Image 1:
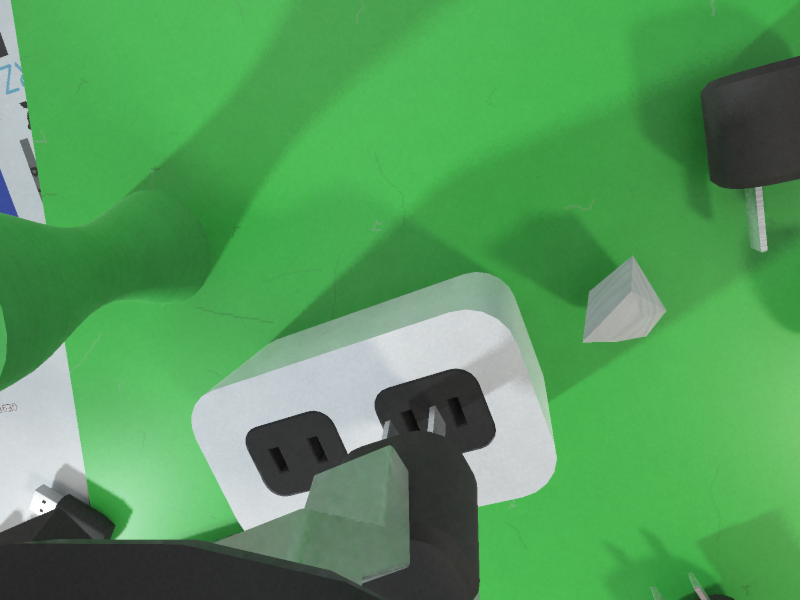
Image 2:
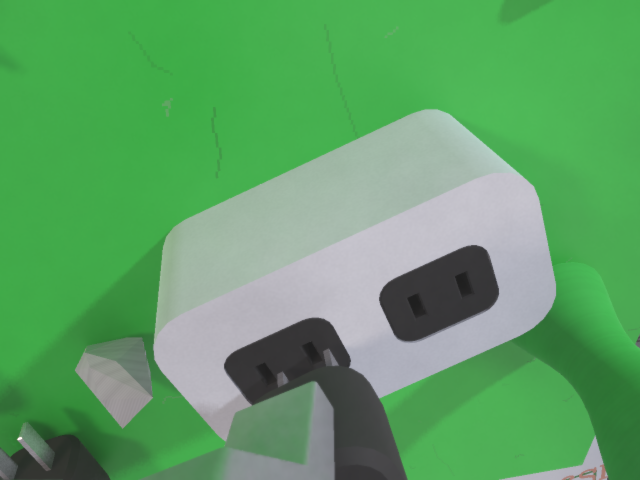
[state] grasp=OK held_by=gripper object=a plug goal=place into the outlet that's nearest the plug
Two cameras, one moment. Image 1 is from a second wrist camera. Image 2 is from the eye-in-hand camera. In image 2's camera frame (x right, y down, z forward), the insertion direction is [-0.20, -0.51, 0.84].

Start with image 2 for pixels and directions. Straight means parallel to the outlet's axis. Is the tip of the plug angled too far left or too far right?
Too far right

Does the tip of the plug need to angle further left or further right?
Further left

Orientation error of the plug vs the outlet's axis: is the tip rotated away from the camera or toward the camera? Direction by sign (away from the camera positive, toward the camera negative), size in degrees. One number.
11.6

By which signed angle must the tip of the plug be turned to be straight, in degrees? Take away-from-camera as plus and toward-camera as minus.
-11.6°

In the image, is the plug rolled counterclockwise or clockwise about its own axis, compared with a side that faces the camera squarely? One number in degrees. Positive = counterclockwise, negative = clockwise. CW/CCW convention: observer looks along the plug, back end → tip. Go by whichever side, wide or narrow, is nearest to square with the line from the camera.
20.4

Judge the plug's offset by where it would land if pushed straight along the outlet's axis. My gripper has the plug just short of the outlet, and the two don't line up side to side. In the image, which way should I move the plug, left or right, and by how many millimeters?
Left, 4.4 mm
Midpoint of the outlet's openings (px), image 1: (434, 418)
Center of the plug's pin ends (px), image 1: (415, 422)
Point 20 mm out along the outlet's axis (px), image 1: (421, 461)
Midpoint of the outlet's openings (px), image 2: (289, 364)
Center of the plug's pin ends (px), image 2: (308, 369)
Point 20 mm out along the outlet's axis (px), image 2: (302, 430)
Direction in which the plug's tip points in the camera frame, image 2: [-0.11, -0.34, 0.93]
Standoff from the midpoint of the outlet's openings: 2.7 mm
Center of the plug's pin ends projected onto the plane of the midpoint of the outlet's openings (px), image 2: (306, 361)
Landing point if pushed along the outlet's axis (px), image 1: (417, 416)
